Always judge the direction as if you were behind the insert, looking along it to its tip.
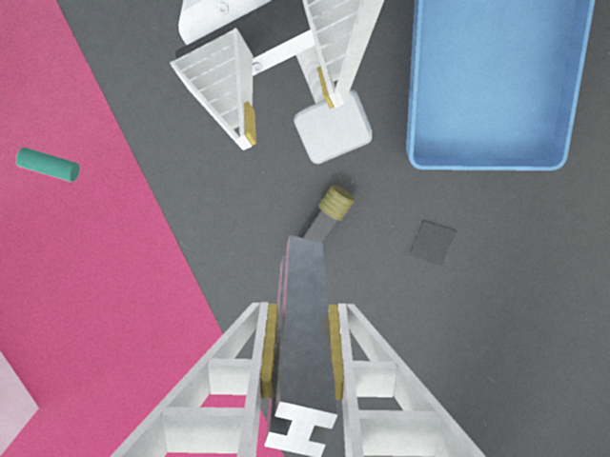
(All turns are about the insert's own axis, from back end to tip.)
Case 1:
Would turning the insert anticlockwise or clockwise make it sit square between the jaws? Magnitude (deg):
Anticlockwise, 15.4°

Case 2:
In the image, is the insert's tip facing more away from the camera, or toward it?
Away

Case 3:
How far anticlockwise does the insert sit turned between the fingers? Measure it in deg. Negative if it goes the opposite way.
-15.4
